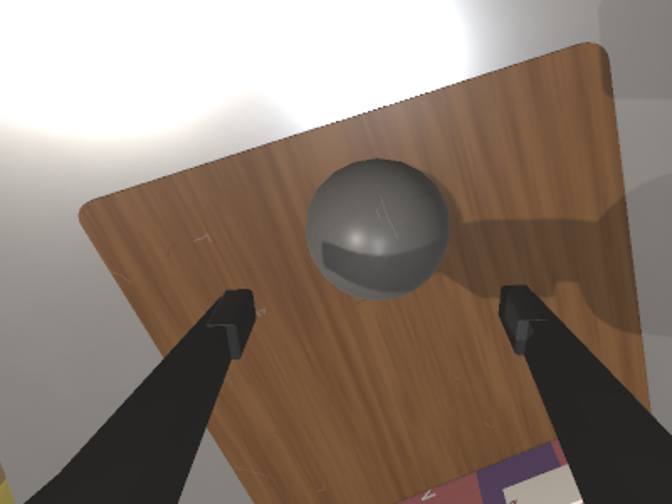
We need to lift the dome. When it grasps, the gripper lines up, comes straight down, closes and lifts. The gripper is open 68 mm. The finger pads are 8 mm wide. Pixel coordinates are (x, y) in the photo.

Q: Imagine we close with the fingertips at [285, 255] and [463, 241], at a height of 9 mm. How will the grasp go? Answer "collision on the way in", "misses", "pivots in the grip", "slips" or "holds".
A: holds
